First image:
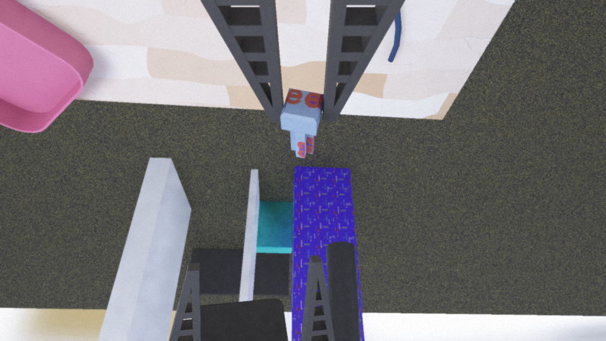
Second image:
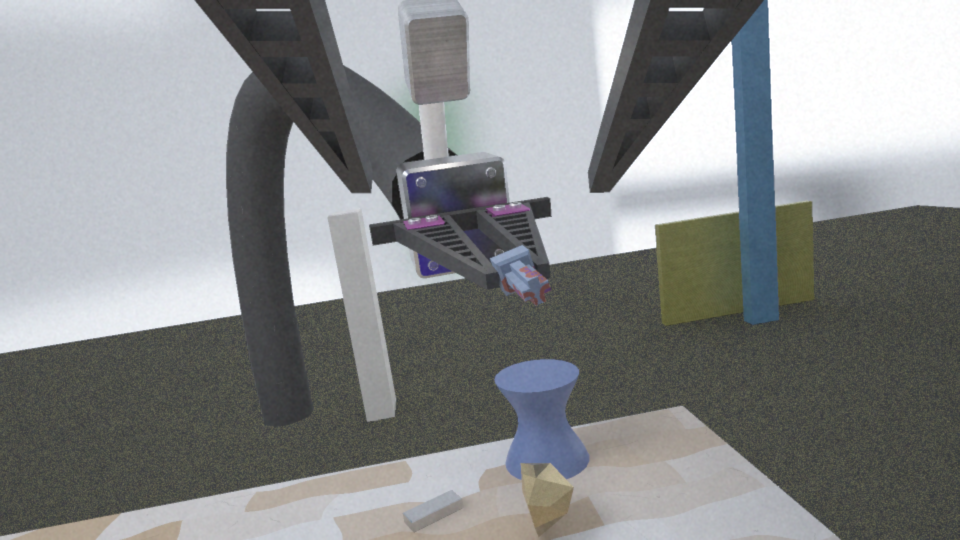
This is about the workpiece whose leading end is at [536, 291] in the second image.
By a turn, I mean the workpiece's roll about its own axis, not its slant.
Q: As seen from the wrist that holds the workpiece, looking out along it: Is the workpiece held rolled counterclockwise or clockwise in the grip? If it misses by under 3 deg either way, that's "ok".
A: clockwise
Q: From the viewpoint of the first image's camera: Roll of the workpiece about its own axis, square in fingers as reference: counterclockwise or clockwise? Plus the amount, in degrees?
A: clockwise, 13 deg
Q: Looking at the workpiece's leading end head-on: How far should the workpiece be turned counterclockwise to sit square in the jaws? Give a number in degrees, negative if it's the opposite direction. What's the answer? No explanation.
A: -13
